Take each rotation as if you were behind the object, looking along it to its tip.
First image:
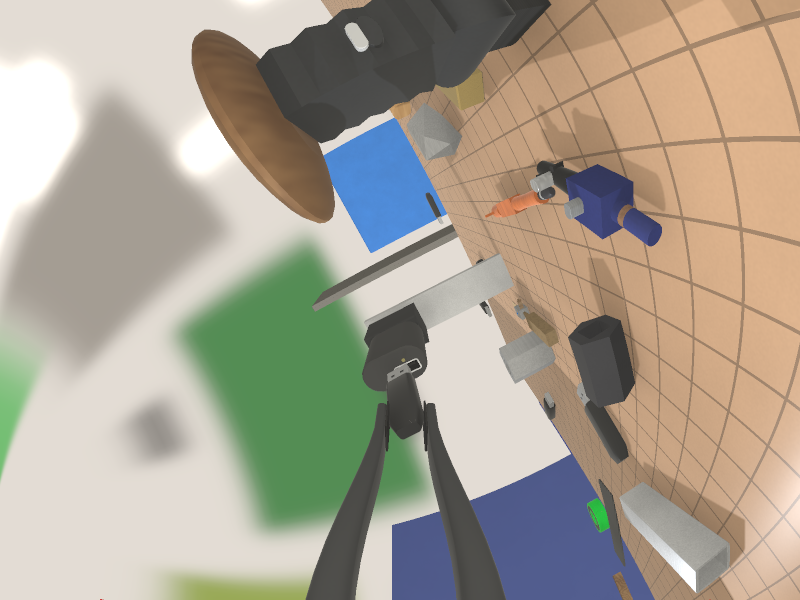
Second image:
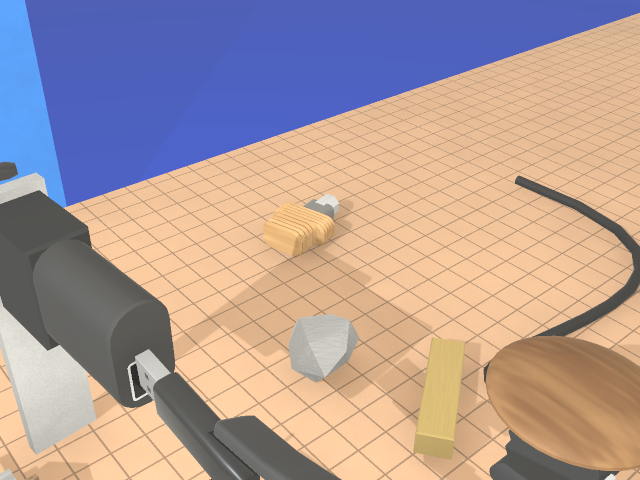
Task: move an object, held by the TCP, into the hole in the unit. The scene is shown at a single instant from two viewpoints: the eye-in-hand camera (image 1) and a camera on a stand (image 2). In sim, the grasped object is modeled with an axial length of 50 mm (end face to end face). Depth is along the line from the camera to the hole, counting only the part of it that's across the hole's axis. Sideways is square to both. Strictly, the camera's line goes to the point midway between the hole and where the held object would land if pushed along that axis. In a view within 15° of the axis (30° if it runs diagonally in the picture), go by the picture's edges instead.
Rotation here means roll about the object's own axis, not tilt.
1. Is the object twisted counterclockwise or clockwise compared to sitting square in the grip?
counterclockwise
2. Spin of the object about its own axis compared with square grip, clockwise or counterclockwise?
counterclockwise
